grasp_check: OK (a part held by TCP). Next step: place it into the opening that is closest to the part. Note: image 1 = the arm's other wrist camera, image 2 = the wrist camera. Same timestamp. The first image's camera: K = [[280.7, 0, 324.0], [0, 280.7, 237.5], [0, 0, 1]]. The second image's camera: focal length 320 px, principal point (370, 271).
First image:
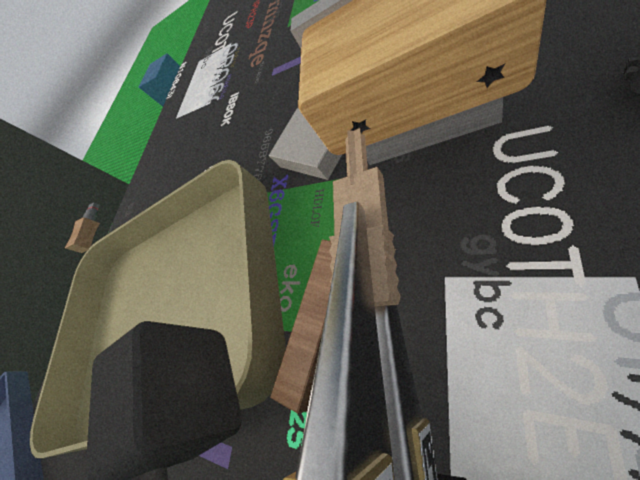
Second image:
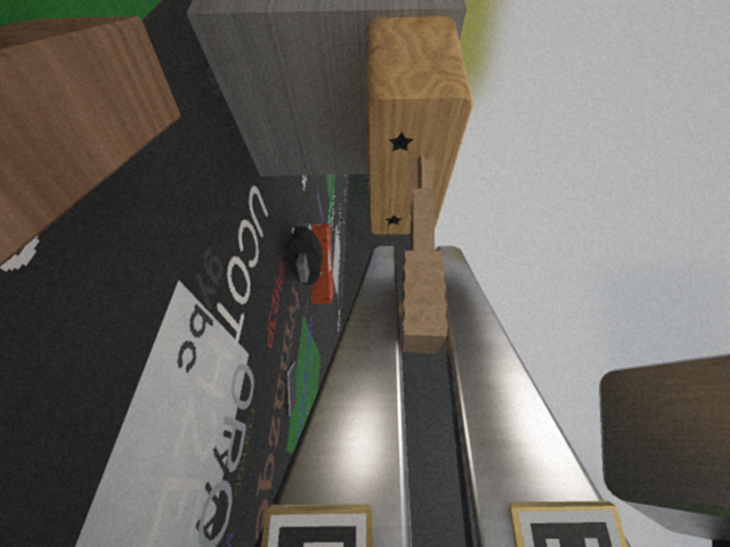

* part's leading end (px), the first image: (354, 134)
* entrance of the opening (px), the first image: (359, 127)
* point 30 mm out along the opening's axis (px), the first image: (365, 204)
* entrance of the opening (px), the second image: (400, 142)
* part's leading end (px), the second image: (420, 162)
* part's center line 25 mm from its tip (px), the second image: (421, 238)
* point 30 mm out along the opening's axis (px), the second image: (407, 230)
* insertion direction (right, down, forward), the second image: [-0.01, -0.90, 0.44]
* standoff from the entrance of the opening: 7.7 mm
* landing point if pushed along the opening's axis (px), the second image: (418, 142)
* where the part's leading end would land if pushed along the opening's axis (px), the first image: (353, 116)

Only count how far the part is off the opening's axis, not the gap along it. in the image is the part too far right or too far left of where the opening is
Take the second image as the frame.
too far right

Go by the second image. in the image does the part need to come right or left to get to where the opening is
left

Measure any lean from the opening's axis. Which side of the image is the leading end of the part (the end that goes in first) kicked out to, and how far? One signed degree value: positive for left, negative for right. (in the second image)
-4°

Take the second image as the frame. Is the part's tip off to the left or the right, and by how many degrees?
The right, 4°

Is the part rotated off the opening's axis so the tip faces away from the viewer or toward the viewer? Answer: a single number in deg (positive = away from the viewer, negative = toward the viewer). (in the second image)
2

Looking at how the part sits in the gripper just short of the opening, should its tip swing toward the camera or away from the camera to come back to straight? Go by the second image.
Its tip should swing 2° toward the camera.
